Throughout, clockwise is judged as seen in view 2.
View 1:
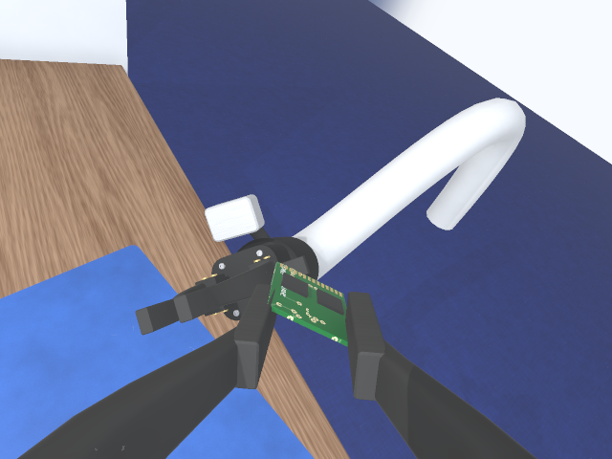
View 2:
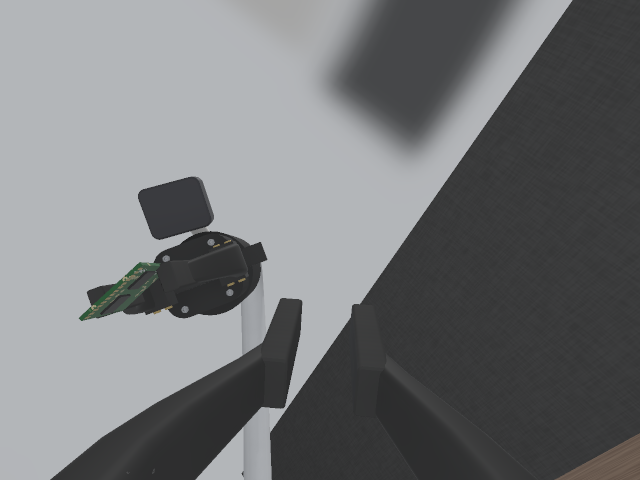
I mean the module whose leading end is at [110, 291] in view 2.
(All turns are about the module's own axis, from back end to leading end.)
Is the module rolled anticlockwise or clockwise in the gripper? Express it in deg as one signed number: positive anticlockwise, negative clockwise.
+24
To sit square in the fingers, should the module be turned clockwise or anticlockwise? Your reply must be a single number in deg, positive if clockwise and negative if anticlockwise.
+24
